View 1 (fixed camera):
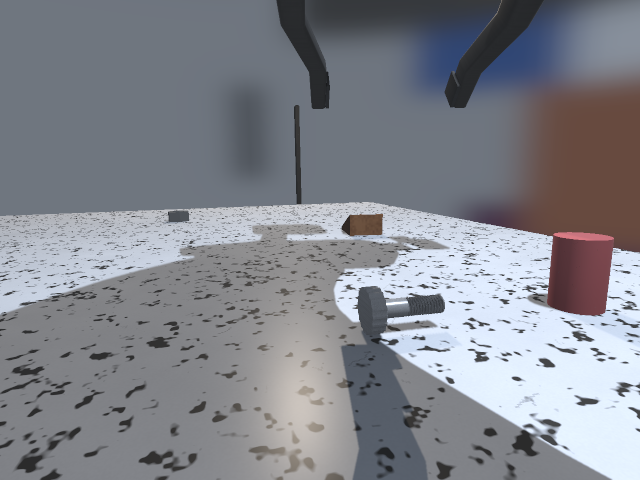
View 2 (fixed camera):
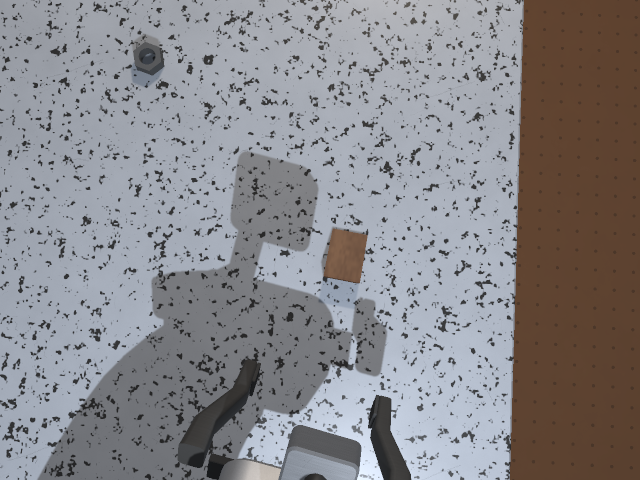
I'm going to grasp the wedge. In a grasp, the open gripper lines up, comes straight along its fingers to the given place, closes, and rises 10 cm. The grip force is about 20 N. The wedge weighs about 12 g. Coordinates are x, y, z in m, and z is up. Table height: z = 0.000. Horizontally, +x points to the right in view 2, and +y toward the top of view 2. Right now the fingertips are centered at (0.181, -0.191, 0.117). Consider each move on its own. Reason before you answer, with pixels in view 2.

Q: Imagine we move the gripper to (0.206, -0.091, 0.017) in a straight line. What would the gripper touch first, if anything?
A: Path of the gripper's tip: (316, 386) to (343, 264)
Height above the table: 0.117 m to 0.017 m
Nothing is in the way.
Answer: Nothing

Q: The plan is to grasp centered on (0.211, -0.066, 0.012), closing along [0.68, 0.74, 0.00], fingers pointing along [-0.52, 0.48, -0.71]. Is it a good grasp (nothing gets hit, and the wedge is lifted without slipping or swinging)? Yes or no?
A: Open fingertips: (315, 272) and (380, 202)
Their height above the table: 0.012 m
Way in: clear.
The fingers overlap it by 0.022 m from their tips.
They meet a corner or a slope.
That's too steep for friction to hold.
Answer: No
